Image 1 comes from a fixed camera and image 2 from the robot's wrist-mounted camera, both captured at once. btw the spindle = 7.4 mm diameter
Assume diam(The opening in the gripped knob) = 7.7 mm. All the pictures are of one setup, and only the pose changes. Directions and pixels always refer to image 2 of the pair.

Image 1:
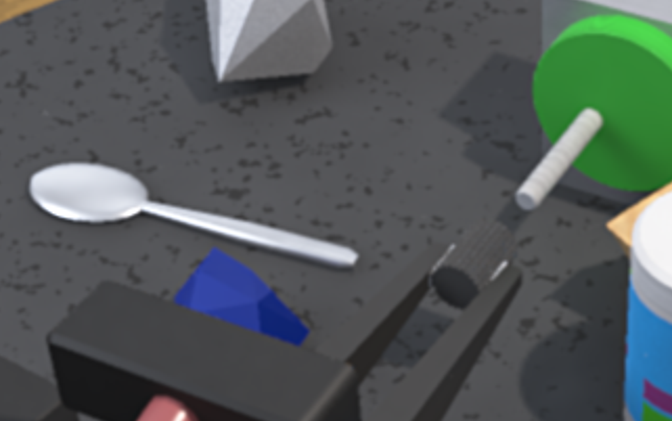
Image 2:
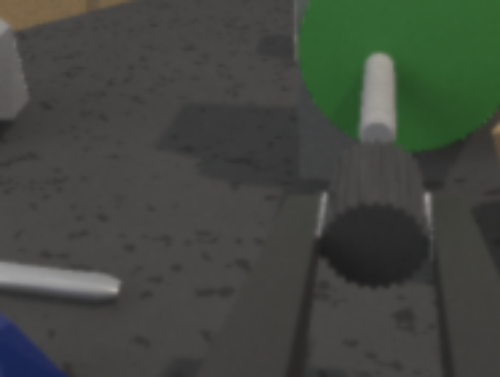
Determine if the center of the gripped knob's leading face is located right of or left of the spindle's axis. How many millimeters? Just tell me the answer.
0.0 mm
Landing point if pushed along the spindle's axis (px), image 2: (377, 135)

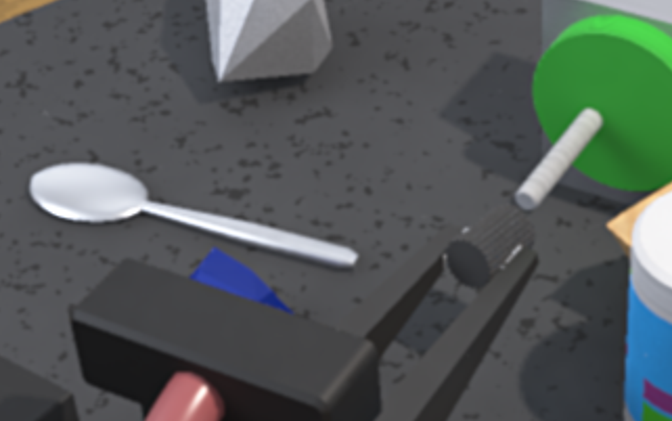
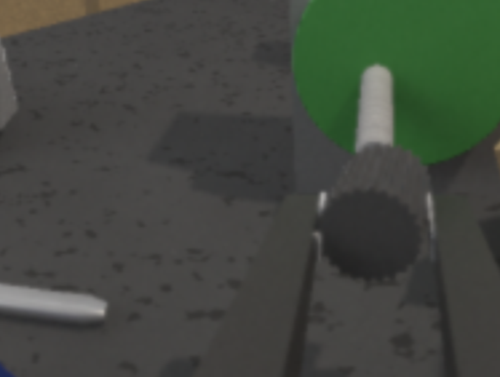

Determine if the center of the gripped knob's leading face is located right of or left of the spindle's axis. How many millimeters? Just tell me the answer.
2.2 mm right
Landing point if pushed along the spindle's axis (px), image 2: (386, 156)

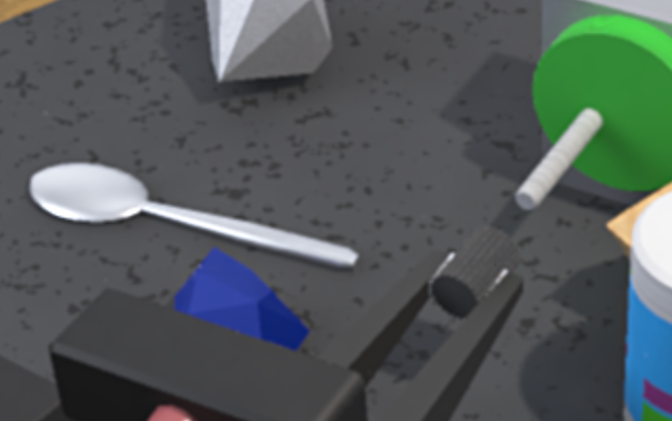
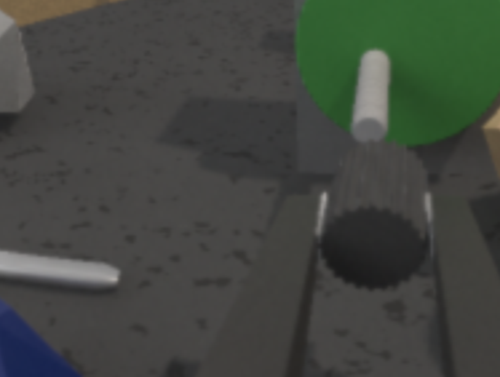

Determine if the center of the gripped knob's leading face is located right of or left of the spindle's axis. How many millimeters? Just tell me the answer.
2.8 mm right
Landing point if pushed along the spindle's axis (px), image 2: (383, 125)

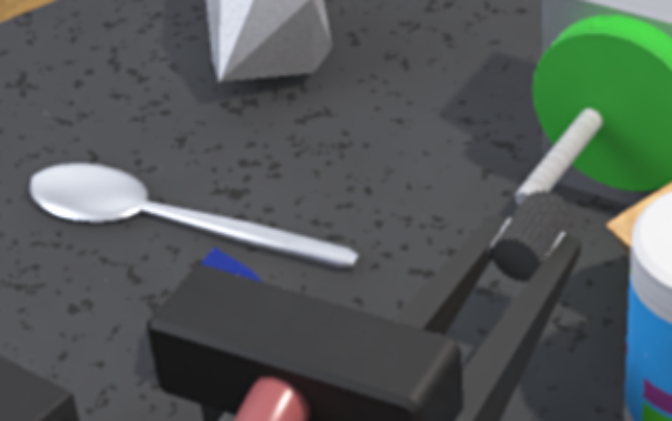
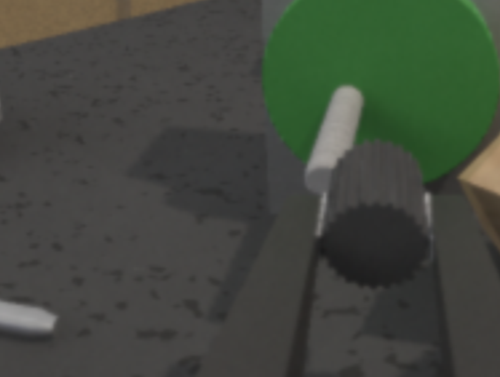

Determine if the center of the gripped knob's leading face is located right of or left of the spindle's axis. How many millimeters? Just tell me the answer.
9.3 mm right
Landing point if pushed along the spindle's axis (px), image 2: (378, 168)

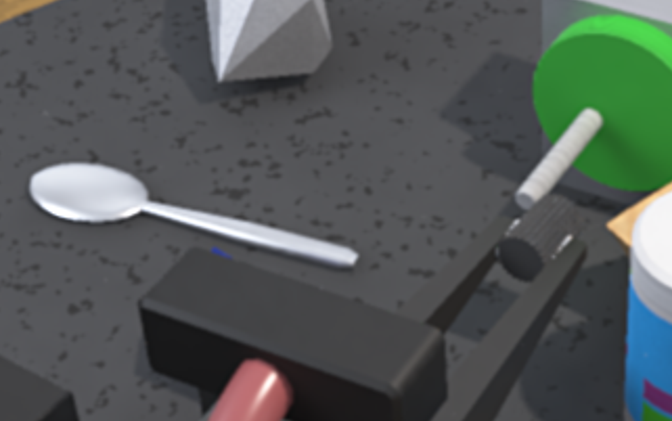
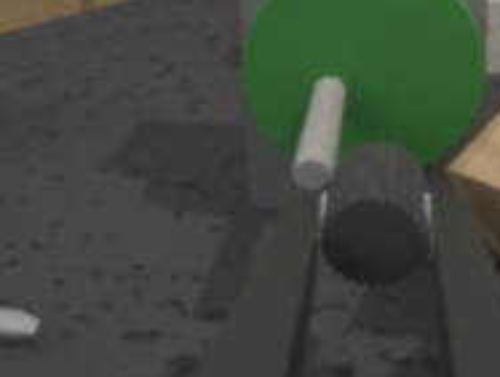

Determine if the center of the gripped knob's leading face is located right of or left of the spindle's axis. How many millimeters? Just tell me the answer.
12.1 mm right
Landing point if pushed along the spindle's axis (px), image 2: (380, 176)
